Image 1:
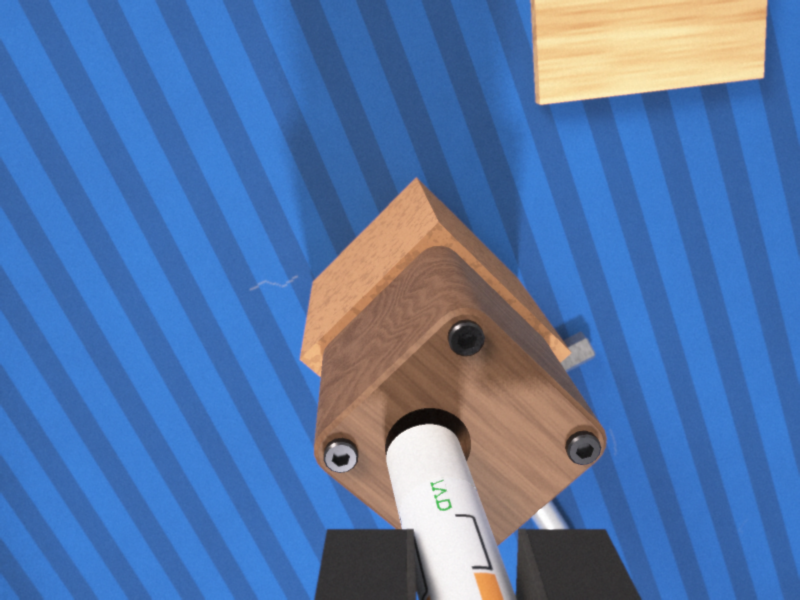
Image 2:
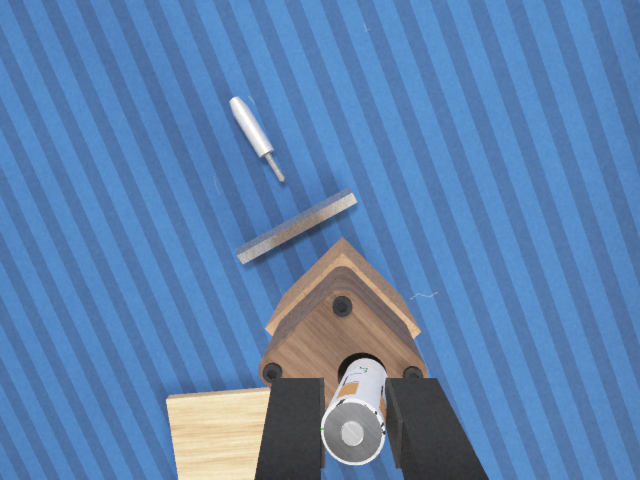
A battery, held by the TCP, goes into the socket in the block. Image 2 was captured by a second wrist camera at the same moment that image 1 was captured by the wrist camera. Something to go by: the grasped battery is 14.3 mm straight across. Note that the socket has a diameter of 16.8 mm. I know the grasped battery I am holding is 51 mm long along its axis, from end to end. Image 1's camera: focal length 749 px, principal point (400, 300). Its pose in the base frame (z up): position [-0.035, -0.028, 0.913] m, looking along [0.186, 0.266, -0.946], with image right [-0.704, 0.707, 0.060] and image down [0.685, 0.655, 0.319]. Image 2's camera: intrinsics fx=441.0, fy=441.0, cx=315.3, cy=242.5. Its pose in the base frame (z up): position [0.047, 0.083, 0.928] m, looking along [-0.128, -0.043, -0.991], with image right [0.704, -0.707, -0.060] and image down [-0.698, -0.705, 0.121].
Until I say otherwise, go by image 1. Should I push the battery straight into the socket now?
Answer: Not yet. Tilt the battery's back end 5 deg left and 12 deg closer to the camera, pivoting on its tip. Shift the battery 1.2 mm right. Then guide it straight in.
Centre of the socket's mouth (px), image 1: (428, 446)
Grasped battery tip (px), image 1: (423, 452)
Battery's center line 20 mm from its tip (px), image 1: (446, 532)
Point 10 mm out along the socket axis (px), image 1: (433, 474)
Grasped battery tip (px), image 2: (366, 380)
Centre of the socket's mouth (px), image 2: (362, 376)
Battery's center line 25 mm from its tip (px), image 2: (360, 400)
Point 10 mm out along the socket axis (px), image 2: (363, 389)
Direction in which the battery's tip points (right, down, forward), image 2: [0.17, 0.08, 0.98]
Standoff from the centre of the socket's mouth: 2.5 mm
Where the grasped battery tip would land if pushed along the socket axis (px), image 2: (365, 376)
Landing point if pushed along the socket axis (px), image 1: (422, 446)
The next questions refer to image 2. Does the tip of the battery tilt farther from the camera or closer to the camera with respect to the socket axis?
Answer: Farther
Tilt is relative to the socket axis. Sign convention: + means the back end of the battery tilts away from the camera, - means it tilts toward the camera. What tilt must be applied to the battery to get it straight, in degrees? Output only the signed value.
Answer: +12
